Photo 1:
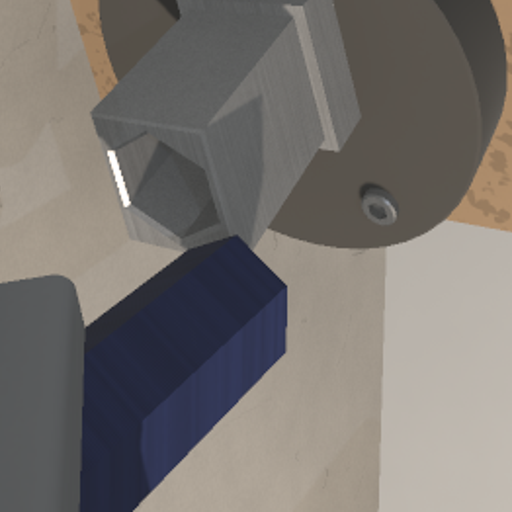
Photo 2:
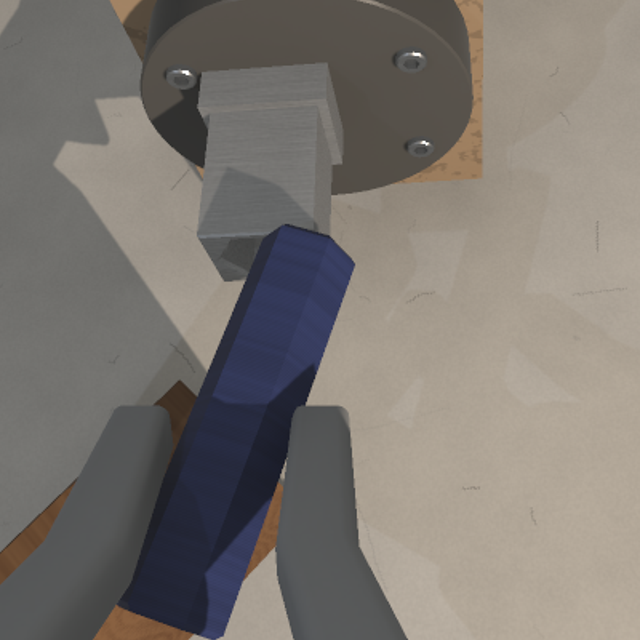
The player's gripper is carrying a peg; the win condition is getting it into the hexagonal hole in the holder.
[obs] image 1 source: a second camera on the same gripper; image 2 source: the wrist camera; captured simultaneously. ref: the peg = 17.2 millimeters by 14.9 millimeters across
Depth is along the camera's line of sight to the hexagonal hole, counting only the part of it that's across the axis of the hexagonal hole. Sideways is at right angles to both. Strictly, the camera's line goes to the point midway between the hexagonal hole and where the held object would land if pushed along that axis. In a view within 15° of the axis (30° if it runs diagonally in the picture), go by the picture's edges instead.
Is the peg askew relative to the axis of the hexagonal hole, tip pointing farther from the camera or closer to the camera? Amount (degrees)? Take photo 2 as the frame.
closer, 4°

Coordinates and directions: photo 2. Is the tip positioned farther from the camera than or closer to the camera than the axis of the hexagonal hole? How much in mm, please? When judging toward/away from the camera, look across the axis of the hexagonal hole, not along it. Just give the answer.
closer, 13.7 mm

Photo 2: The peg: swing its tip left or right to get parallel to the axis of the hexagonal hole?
left

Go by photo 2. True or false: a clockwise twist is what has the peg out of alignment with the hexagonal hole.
True
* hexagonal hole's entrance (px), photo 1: [163, 189]
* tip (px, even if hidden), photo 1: [239, 295]
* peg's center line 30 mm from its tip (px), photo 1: [97, 421]
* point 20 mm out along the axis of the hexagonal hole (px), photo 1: [78, 296]
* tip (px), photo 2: [310, 246]
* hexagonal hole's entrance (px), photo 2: [265, 258]
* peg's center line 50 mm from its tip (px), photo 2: [201, 530]
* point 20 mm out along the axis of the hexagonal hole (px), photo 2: [259, 356]
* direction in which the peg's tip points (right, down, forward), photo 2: [0.30, -0.85, 0.44]
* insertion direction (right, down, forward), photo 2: [0.00, -0.87, 0.49]
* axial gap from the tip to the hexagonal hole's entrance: 4.3 mm
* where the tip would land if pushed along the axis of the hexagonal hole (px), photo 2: [311, 225]
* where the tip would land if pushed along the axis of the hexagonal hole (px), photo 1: [254, 272]
